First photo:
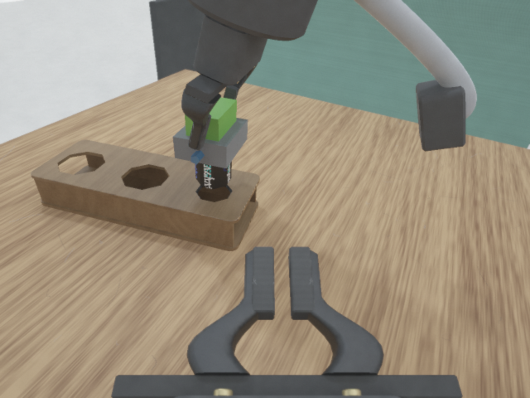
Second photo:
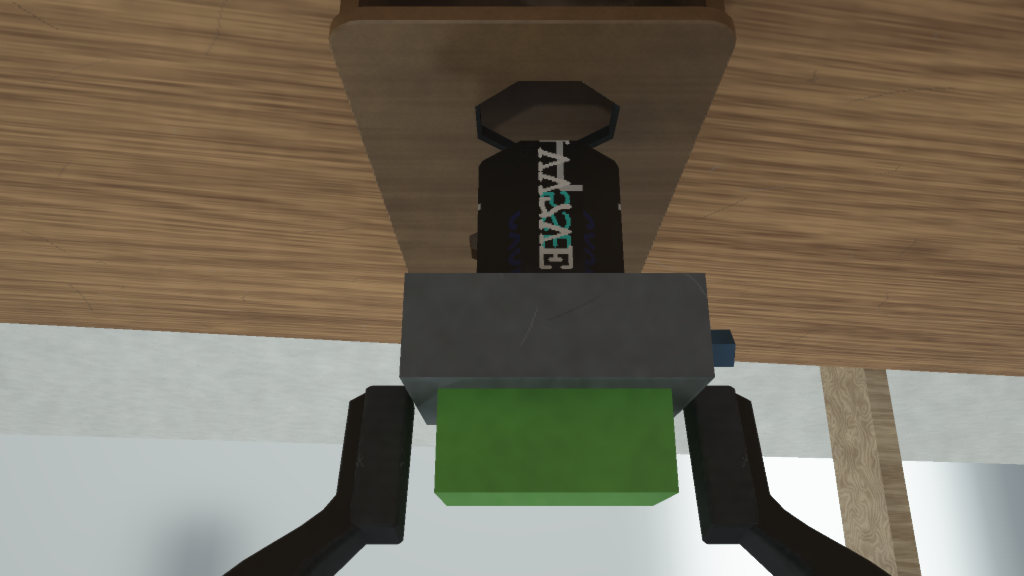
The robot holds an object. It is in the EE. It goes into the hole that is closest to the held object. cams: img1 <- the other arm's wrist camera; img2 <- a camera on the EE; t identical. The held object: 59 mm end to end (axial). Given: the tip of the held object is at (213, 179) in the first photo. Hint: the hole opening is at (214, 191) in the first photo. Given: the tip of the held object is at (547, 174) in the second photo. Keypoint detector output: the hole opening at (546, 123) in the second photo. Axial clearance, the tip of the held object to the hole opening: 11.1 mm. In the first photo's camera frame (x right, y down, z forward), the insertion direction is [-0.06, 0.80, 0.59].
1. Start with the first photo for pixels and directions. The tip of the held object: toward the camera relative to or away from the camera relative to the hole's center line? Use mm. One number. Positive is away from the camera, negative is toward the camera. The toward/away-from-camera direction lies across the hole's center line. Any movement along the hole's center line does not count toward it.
0.0
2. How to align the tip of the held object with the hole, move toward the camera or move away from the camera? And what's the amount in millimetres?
0.0 mm
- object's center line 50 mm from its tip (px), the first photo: (212, 119)
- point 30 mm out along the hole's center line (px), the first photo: (213, 158)
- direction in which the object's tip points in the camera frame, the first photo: [-0.06, 0.80, 0.59]
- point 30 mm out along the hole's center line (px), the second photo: (548, 267)
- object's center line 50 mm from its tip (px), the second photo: (551, 442)
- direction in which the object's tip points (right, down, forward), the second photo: [0.00, -0.93, 0.36]
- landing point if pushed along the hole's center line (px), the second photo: (546, 123)
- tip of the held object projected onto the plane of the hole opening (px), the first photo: (214, 191)
